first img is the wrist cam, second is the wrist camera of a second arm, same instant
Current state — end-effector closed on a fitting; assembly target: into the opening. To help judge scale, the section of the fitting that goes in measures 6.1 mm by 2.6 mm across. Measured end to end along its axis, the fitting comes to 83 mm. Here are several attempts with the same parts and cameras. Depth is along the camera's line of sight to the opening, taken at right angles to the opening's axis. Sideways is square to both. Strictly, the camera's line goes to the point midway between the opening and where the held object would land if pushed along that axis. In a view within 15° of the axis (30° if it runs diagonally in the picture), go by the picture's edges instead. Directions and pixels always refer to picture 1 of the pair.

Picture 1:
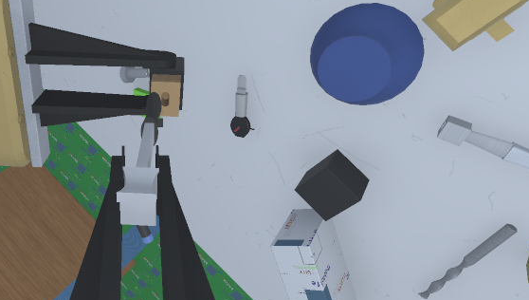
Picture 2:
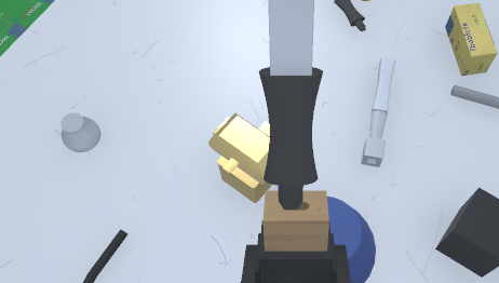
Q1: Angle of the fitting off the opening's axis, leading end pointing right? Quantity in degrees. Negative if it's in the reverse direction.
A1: 0
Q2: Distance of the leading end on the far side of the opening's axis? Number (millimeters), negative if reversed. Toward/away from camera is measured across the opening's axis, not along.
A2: -0.9
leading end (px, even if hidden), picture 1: (155, 98)
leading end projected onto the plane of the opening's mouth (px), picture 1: (155, 96)

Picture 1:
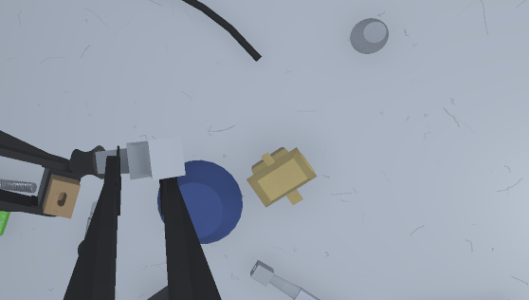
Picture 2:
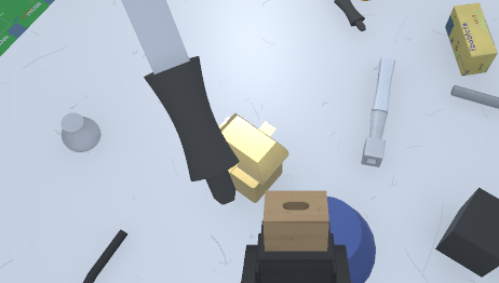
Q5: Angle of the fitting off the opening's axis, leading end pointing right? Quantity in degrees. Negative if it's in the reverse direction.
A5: -17
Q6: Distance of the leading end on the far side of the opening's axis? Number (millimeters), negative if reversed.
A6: -15.1
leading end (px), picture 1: (71, 164)
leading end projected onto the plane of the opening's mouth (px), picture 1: (70, 163)

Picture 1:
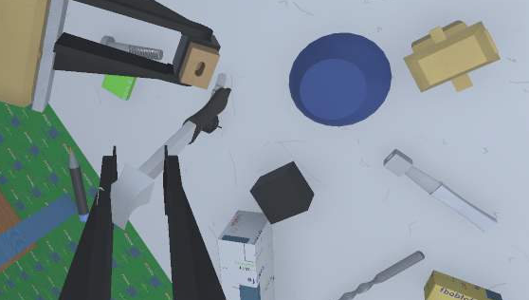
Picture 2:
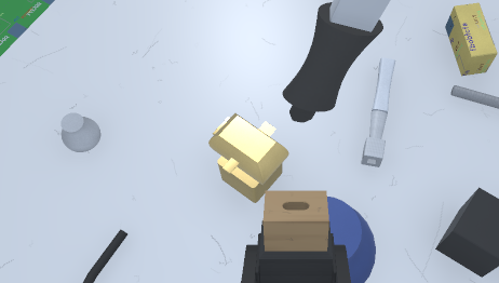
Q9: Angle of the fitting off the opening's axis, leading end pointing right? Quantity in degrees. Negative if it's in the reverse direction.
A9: +33
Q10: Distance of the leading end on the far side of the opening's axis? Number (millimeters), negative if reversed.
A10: +7.7
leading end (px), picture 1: (228, 91)
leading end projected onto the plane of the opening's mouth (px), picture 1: (221, 77)

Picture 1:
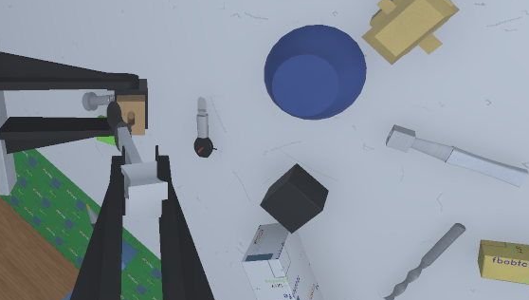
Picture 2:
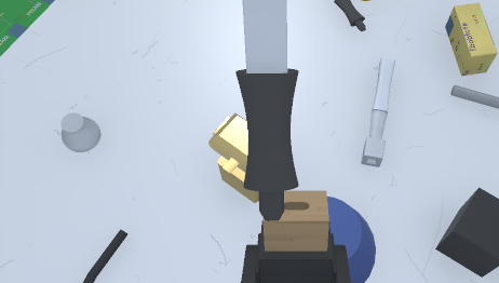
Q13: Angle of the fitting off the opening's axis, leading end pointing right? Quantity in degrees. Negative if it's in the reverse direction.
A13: -10
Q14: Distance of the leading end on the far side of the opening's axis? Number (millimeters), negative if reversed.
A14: -4.8
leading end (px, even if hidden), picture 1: (111, 108)
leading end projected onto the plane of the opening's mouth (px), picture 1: (111, 107)

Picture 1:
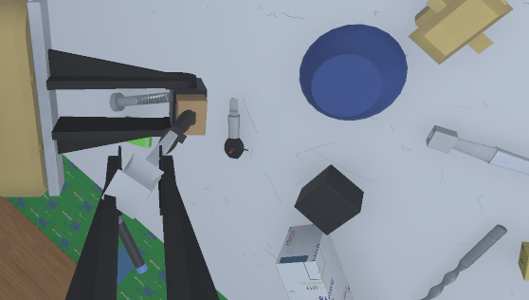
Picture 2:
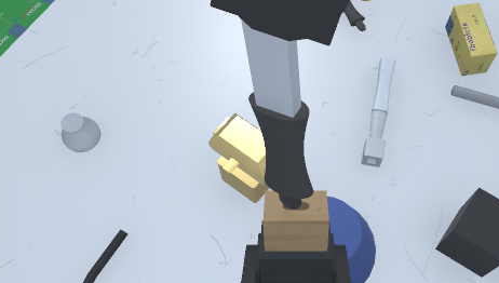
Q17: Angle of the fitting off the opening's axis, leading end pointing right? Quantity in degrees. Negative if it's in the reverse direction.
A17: +16
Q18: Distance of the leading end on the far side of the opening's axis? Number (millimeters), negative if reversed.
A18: -1.9
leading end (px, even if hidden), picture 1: (188, 117)
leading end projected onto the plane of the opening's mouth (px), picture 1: (187, 116)
